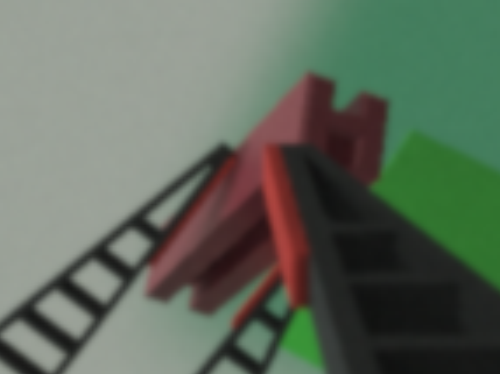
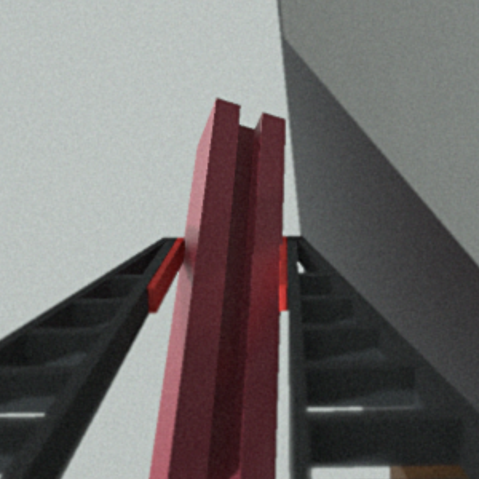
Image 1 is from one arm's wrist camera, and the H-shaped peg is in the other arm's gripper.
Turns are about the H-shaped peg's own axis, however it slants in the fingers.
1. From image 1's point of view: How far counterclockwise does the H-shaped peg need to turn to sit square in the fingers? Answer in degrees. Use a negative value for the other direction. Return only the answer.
-22
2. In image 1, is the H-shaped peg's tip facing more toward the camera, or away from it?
toward
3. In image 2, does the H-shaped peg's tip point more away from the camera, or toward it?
away
